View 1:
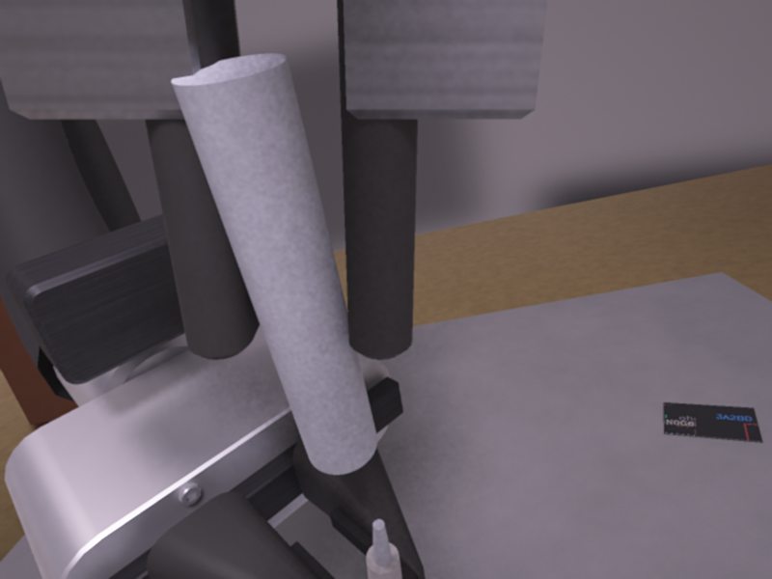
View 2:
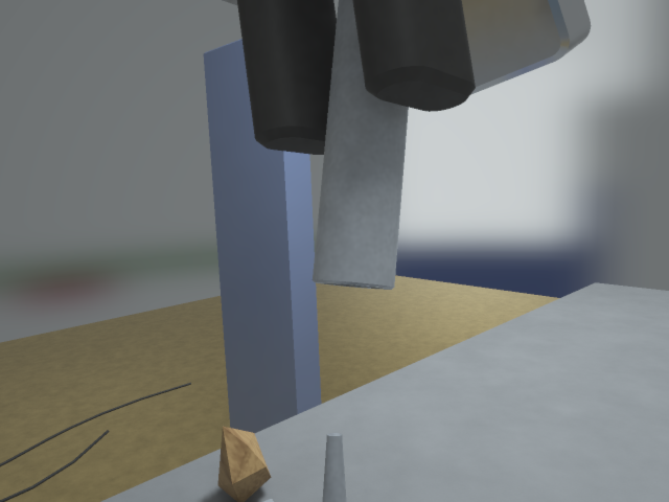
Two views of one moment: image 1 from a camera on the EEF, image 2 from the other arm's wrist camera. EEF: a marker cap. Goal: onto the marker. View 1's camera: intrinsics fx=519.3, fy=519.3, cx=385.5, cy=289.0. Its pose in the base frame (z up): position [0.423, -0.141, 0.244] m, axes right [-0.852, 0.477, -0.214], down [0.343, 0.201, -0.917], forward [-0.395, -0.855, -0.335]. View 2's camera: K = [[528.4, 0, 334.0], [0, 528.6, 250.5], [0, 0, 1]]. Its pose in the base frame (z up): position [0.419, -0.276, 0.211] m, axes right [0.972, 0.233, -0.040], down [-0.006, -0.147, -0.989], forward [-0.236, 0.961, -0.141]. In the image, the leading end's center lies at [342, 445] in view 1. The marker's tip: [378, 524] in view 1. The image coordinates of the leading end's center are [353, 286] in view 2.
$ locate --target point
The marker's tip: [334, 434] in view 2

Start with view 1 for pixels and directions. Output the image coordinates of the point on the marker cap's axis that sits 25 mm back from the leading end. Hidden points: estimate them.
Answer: [305, 321]
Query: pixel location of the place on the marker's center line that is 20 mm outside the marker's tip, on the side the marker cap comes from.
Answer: [369, 447]
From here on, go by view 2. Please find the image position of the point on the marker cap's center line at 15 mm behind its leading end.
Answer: [362, 176]
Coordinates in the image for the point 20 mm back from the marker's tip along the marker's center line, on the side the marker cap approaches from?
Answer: [334, 286]
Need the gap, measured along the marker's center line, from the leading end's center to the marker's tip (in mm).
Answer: 19.9
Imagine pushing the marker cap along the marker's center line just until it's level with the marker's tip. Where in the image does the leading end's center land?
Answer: [353, 440]
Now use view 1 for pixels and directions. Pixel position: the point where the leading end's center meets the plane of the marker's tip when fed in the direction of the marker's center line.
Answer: [355, 522]
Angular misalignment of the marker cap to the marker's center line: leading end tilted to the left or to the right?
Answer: Right
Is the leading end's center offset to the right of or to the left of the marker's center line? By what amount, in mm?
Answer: 4.0 mm left
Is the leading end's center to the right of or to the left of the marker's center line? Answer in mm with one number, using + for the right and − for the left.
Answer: -4.0
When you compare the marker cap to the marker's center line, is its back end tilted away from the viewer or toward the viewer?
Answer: Toward
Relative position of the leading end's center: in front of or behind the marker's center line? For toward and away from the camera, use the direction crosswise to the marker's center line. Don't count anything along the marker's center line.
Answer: Behind
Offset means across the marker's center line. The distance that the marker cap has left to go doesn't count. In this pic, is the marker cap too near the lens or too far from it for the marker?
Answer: Too far
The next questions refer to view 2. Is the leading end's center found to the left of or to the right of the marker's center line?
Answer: Right
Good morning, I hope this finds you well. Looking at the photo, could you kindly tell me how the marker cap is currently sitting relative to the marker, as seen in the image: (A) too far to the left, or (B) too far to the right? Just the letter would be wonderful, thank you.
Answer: B
